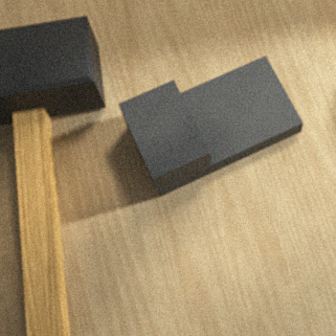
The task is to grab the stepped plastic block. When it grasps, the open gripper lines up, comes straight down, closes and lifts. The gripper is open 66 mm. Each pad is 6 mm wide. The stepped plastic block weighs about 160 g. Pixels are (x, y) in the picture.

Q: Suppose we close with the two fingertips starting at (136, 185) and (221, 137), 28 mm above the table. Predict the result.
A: It's held firmly, and lifts cleanly.
